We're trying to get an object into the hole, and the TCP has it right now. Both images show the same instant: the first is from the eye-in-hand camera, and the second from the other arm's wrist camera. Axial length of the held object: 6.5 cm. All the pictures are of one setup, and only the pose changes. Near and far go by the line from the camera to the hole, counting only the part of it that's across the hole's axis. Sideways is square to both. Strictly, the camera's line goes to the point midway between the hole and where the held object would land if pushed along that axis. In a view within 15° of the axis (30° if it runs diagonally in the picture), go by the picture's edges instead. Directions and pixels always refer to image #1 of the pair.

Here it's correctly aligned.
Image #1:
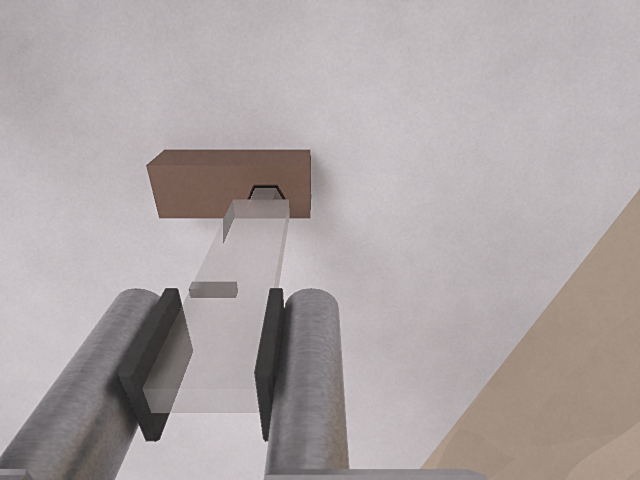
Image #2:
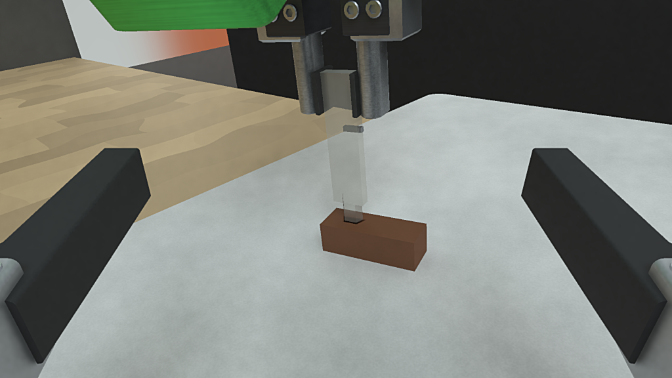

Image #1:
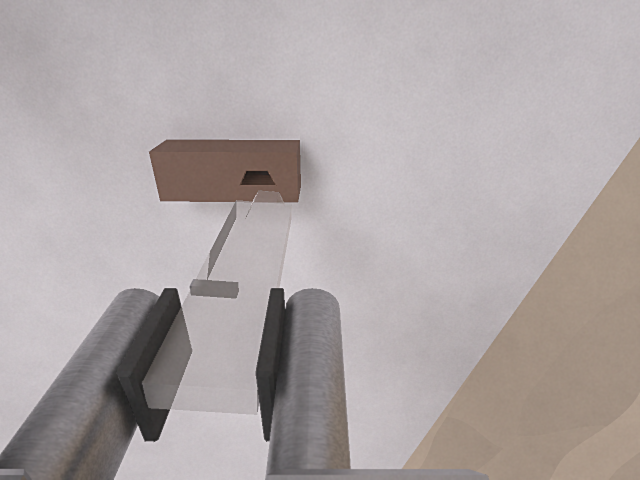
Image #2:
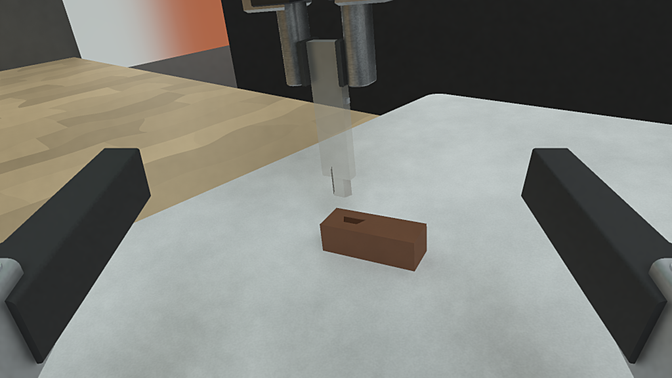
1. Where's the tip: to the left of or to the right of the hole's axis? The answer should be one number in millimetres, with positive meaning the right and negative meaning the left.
5
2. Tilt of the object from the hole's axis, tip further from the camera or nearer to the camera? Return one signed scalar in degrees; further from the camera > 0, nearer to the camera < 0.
0
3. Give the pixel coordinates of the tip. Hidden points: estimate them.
(268, 196)
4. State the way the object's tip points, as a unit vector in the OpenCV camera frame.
[0.01, -0.49, 0.87]
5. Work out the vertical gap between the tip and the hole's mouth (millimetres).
11 mm
